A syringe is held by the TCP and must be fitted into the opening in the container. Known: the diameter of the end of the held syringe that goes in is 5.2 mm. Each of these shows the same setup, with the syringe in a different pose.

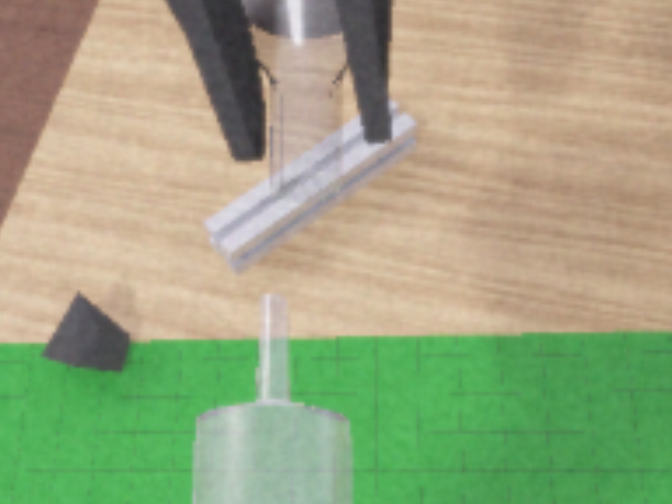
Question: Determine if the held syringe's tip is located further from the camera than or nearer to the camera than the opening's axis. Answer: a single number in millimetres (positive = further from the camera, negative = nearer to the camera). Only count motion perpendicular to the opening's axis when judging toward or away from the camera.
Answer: 1
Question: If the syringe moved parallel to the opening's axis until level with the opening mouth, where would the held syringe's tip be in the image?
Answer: [275, 191]
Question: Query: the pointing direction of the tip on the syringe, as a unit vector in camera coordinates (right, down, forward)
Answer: [0.02, -0.96, 0.29]

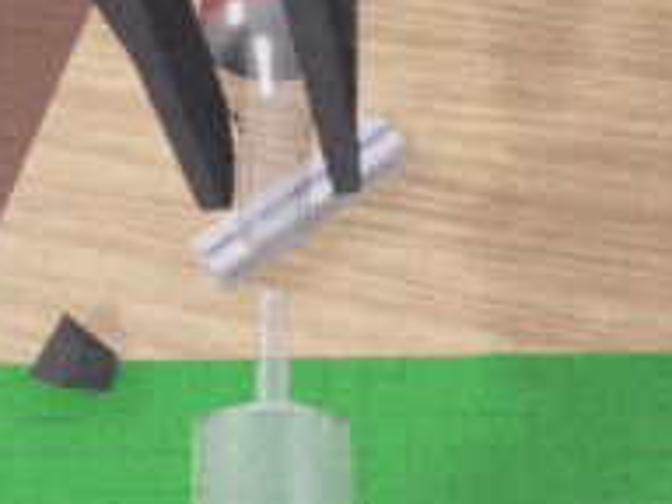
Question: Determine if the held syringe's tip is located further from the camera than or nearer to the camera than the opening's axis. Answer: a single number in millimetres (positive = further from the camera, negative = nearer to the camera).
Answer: -2
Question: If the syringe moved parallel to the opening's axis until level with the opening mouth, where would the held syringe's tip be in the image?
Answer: [273, 233]
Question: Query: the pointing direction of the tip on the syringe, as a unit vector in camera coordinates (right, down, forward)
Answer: [0.01, -0.97, 0.23]

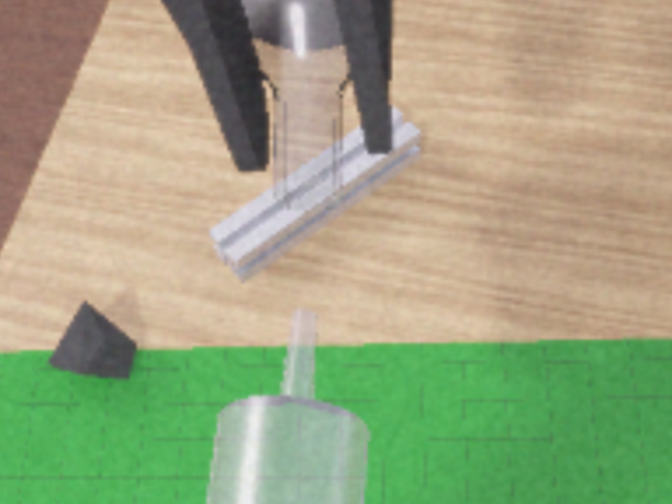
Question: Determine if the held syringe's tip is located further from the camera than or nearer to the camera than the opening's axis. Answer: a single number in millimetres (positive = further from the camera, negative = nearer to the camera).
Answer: 6
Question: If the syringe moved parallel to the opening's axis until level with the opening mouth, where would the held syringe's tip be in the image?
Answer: [305, 214]
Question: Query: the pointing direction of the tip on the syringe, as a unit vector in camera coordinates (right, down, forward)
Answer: [0.12, -0.89, 0.44]

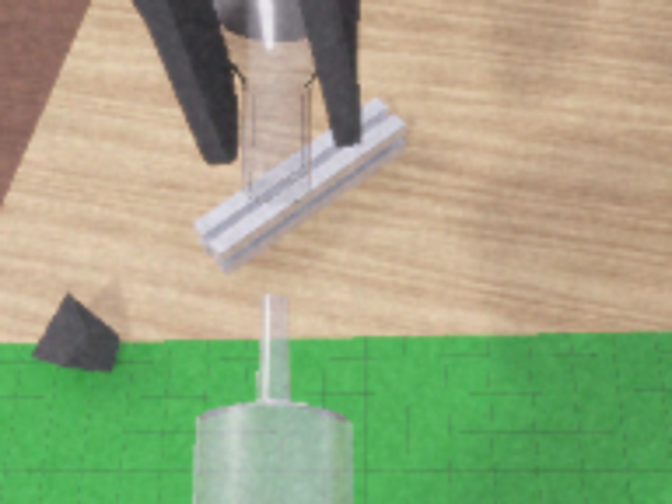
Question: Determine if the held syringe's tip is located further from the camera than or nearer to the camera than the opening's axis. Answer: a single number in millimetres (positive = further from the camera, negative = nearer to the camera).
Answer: 0
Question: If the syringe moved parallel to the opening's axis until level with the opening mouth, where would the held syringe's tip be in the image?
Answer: [276, 191]
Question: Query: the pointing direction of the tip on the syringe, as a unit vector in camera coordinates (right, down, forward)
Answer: [0.02, -0.96, 0.29]

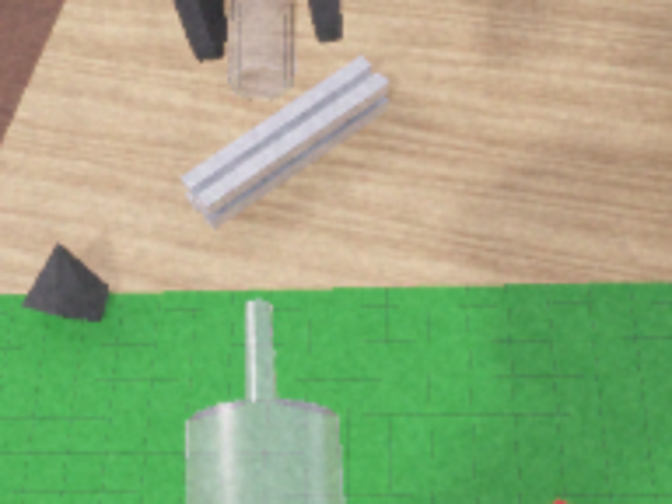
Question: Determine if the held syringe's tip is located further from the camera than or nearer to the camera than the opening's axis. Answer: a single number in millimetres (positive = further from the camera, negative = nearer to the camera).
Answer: -1
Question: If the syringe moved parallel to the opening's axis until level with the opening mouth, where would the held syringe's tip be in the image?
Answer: [261, 80]
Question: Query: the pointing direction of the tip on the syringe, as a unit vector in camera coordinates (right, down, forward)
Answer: [-0.03, -0.93, 0.36]

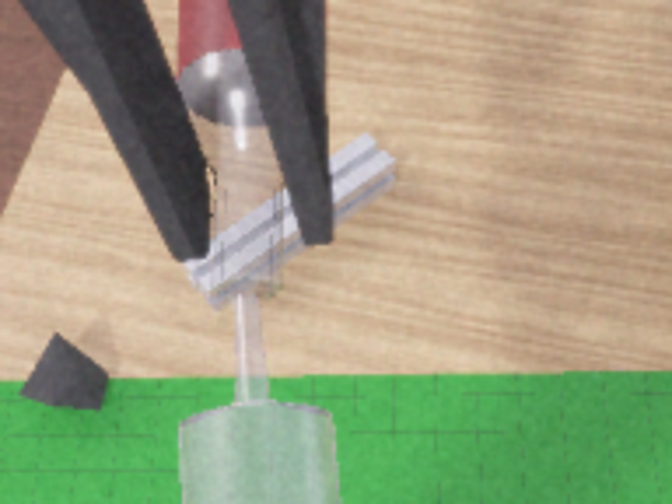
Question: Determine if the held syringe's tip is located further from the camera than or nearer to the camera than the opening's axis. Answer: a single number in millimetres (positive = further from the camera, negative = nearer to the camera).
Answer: -4
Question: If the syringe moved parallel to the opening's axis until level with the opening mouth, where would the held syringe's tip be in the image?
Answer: [246, 281]
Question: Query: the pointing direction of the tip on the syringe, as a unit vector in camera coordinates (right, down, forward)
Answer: [-0.07, -0.95, 0.30]

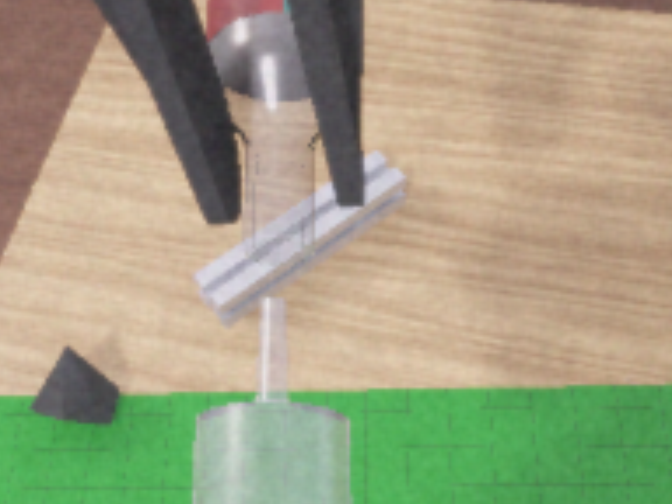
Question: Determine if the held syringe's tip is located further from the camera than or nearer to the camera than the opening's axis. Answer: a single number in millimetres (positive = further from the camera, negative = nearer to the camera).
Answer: 1
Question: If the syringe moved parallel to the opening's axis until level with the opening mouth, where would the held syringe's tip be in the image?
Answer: [274, 253]
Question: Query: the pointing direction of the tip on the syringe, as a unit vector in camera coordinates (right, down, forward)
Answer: [0.02, -0.95, 0.32]
